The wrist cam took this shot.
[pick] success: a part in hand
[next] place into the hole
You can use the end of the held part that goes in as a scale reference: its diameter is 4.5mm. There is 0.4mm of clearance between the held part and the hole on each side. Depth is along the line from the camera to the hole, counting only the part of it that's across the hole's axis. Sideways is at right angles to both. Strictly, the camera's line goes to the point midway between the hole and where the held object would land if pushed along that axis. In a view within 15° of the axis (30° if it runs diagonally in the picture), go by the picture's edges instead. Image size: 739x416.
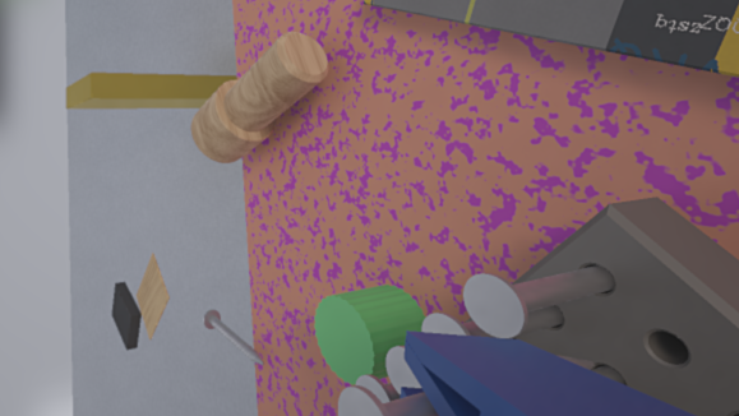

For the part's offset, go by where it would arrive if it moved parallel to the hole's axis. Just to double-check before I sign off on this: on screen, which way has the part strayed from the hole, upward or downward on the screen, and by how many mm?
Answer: Upward, 1.5 mm
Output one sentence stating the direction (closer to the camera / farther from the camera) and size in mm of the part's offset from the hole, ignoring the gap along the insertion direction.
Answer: The part is 1.3 mm farther from the camera.
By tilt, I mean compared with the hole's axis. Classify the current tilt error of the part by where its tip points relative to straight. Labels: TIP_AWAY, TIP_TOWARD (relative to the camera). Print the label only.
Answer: TIP_TOWARD
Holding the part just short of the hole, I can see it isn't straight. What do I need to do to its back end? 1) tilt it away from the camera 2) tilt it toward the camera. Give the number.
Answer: 2
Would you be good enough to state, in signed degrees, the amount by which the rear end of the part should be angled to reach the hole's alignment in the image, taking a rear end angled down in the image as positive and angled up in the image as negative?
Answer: +2°
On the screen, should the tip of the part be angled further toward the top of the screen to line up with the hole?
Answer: Yes
